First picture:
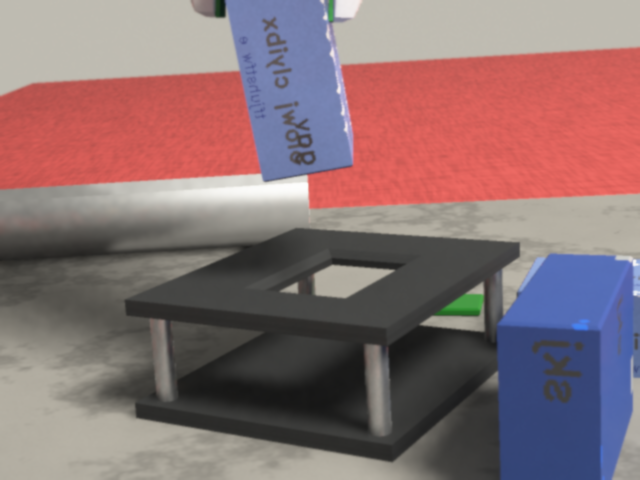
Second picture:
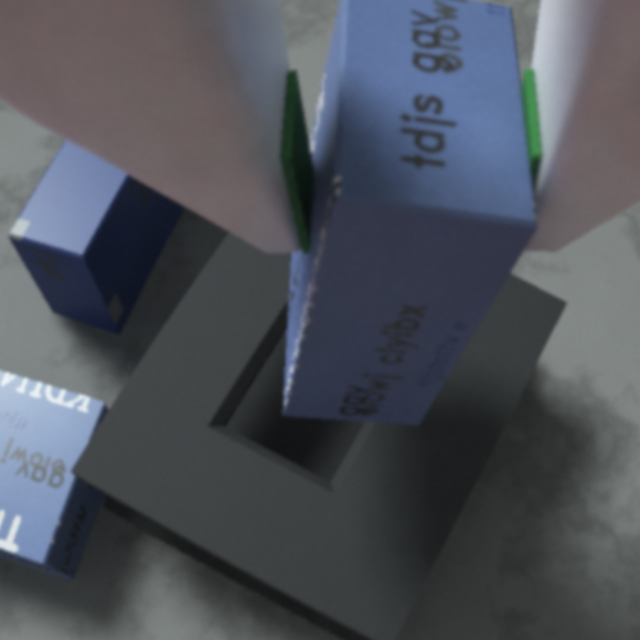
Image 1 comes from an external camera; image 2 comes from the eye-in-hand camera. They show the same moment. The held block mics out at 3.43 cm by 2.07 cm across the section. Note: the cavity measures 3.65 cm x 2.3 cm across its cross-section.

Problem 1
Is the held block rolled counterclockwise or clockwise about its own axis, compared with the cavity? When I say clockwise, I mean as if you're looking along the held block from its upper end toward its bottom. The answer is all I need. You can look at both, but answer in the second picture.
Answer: Counterclockwise

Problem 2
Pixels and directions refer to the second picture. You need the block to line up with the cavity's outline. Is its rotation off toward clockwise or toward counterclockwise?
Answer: It's off toward counterclockwise.

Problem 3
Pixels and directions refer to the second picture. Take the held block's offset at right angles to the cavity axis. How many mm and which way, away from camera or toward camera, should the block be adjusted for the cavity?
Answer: 3 mm away from the camera.

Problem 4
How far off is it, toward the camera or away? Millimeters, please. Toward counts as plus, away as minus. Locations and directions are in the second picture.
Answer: +3 mm

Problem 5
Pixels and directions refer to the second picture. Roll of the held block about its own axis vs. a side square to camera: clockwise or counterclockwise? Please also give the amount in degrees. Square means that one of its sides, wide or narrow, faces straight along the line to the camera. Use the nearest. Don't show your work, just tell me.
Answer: Counterclockwise, 15°

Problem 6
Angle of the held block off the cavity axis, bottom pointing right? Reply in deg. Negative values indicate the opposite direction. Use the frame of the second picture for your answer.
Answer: -7

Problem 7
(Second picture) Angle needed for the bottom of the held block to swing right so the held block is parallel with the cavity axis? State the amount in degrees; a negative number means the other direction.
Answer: 7

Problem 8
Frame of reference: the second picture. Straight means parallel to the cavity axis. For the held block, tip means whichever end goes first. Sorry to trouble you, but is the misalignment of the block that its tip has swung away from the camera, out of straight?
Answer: No

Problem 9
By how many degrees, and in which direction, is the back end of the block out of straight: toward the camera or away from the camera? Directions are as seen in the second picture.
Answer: 3°, away from the camera

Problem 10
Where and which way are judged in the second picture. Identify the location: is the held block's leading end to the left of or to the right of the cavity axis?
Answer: Right

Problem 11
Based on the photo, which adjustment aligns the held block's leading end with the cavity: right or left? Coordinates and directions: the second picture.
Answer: Left
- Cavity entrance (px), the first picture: (336, 271)
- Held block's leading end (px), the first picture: (310, 159)
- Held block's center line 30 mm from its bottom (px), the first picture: (286, 35)
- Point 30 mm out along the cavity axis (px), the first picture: (329, 148)
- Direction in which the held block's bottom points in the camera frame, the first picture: [0.19, 0.95, 0.26]
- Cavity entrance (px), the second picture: (323, 370)
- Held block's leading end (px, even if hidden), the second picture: (352, 322)
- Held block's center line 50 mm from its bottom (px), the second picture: (425, 112)
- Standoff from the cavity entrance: 27 mm
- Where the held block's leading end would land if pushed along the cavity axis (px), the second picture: (348, 386)
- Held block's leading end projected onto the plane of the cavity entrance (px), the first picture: (317, 268)
